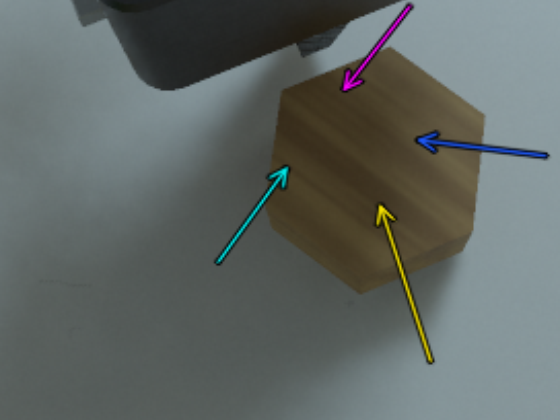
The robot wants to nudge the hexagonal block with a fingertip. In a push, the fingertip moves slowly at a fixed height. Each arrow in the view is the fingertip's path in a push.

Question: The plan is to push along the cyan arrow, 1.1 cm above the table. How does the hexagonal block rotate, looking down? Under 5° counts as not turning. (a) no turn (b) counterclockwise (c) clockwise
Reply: c
